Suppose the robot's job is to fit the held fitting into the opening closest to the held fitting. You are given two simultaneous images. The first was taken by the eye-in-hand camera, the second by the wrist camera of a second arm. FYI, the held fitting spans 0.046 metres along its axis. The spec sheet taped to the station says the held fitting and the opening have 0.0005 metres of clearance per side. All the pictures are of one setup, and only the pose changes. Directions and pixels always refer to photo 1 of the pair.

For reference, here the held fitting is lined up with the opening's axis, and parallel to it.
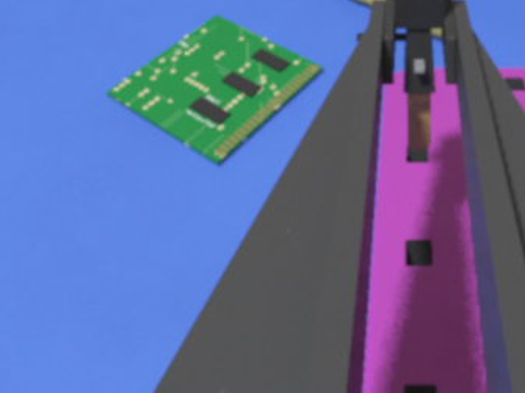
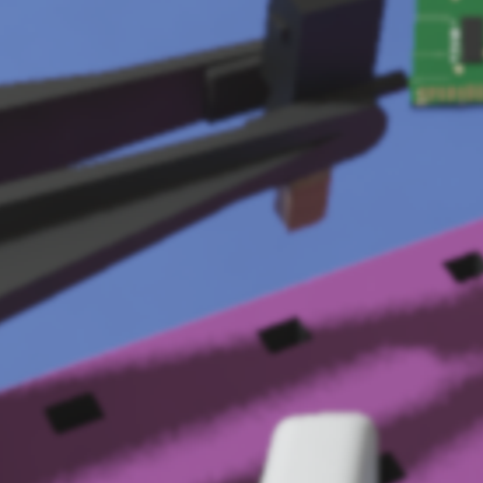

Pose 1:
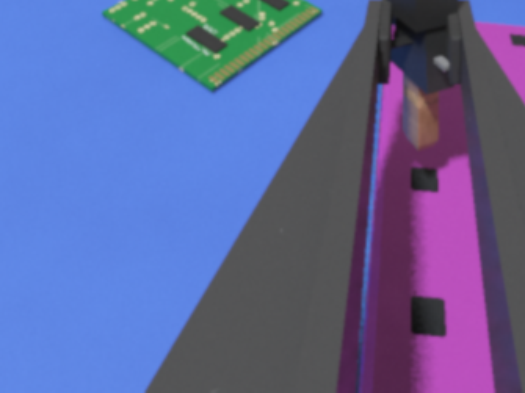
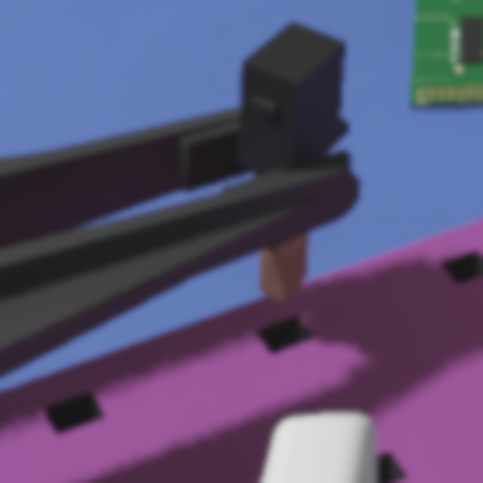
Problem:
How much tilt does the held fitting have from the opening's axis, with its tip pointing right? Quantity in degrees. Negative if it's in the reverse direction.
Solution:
6
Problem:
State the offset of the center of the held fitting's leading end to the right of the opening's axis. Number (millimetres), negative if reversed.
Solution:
-1.8

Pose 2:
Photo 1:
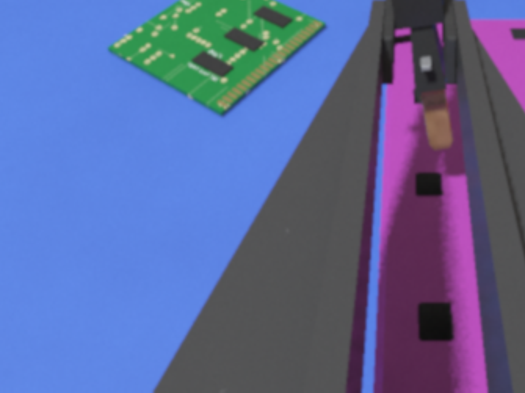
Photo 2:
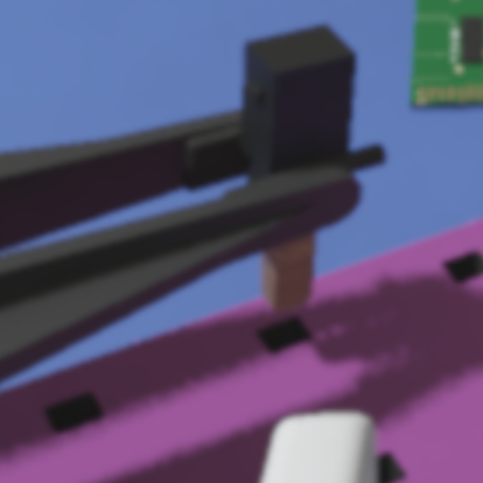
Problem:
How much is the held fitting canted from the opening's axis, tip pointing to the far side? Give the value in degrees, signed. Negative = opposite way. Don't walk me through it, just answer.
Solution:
-2
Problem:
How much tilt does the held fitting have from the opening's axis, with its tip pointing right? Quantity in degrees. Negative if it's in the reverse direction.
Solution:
9
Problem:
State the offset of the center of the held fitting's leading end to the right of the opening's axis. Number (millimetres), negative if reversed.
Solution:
2.6
